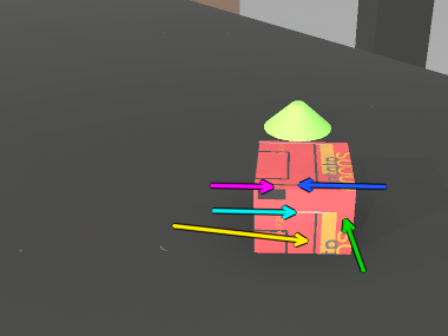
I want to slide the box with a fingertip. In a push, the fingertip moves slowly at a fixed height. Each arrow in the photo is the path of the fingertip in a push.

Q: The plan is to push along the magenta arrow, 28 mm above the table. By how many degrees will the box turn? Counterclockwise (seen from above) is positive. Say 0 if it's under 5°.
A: 0

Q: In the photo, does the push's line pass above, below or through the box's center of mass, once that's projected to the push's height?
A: Through it

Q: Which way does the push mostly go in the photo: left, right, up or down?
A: right
